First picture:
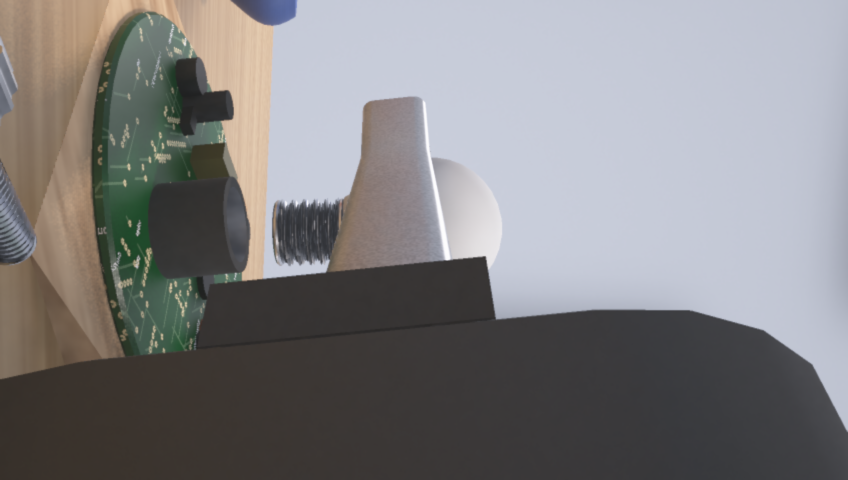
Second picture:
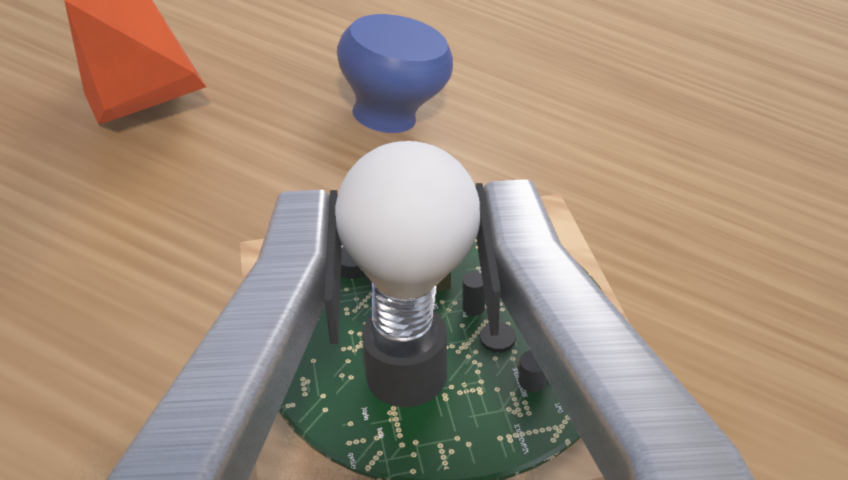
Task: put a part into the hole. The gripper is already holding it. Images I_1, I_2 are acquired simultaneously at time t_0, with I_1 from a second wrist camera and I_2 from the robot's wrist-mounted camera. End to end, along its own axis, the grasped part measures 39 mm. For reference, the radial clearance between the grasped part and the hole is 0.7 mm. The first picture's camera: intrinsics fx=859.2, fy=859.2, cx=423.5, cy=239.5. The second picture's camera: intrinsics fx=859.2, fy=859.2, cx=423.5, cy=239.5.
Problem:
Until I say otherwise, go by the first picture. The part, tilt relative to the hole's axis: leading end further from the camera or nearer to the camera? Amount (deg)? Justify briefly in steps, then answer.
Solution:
If it were straight, the part would be seen about 79° from end-on
It's seen about 81° from end-on
Its rear end leans 81 - 79 = 2° further from the camera, so its leading end points nearer to the camera
=> Nearer, 2°
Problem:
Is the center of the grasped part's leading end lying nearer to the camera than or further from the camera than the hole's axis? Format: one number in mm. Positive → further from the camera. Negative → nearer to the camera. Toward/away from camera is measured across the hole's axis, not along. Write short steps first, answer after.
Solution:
The first picture: leading end at (277,232), hole at (237,224)
The second picture: leading end at (402,320), hole at (404,332)
Let g be the gap along the axis, d the offset away from the first picture's camera, and s the offset downward in the first picture
s ≈ 2.2 mm
In the first picture it looks 6.7 mm out along the axis: 0.97 g + 0.24 d = 6.7
In the second picture it looks -0.3 mm across the axis (right is positive): 0.63 d + 0.78 s = -0.3
Solving: g = 7.7 mm, d = -3.2 mm
=> -3.2
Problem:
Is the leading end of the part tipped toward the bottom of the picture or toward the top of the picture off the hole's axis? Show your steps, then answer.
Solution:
Leading end at (277,232)
30 mm back along its center line: (448,228)
If it were straight, that would be at (448,217)
The difference has a component of 11.3 px toward the bottom of the picture
At about 5.73 px/mm, that's 11.3 / 5.73 = 2.0 mm
Its rear end leans asin(2.0 / 30) = 4° that way, so its leading end points toward the top of the picture
=> Up
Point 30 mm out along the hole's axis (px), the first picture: (404,208)
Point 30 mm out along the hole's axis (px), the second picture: (398,218)
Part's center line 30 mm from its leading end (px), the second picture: (408,199)
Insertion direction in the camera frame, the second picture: [0.02, 0.75, 0.66]
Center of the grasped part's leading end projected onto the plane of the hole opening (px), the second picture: (403,346)
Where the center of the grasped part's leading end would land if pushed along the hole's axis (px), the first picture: (234,237)
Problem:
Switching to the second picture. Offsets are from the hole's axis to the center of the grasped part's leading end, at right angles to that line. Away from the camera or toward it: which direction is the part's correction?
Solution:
Away from the camera.
